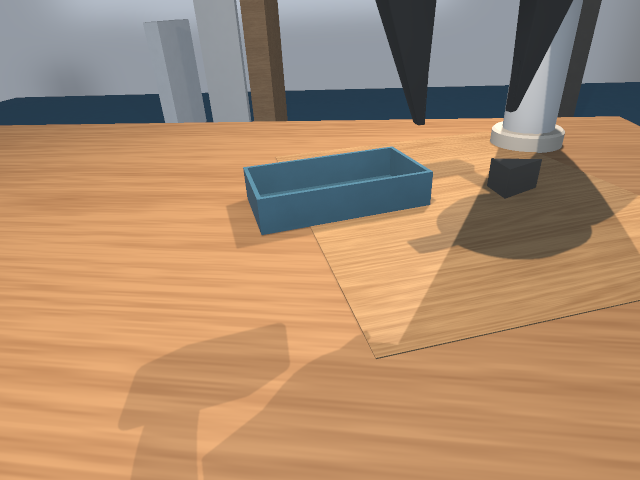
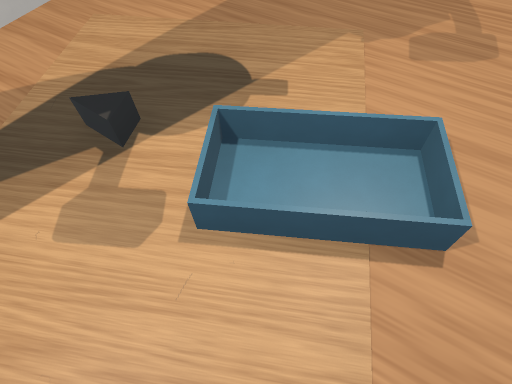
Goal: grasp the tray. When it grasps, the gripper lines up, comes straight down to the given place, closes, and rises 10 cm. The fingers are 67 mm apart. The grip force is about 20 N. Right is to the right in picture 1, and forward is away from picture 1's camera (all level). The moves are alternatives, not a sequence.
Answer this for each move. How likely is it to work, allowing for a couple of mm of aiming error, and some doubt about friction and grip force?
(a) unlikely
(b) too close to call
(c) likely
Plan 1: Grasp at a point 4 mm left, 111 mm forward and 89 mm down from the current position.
c
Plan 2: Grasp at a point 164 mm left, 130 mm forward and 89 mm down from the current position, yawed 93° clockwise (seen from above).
c
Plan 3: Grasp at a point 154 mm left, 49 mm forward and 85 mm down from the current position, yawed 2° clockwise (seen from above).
b
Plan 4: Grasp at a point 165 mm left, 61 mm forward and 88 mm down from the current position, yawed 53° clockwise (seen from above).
a
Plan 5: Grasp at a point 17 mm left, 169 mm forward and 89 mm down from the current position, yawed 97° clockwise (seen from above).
a
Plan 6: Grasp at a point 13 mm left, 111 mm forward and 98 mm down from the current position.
c
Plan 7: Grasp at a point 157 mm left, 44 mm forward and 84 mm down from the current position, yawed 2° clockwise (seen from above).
a
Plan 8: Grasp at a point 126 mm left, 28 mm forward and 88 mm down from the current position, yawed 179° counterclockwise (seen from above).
a
